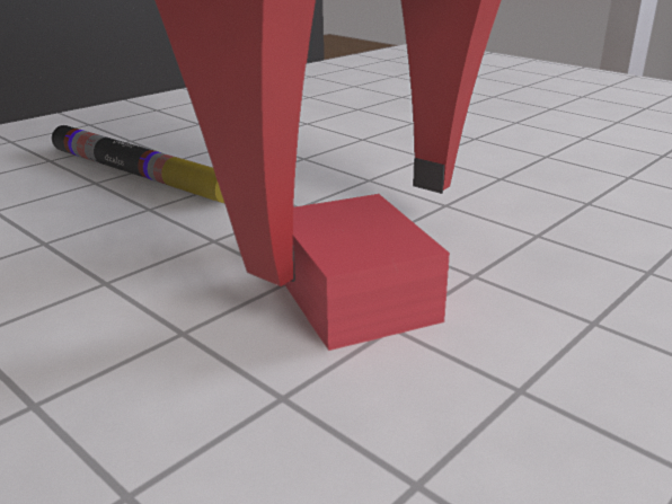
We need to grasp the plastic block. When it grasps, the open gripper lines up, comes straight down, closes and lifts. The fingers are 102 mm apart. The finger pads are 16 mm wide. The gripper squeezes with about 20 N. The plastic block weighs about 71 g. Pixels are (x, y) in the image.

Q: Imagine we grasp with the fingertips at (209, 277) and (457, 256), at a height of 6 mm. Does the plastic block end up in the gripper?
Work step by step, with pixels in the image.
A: Way in: clear.
The fingers overlap it by 23 mm from their tips.
Width at the pads: 50 mm
Once gripped, the pads press on it about 10° from head-on.
Weight: about 71 g
Center of mass: (356, 264), 15 mm horizontally from the middle of where it's gripped
The pads can hold that.
Answer: Yes
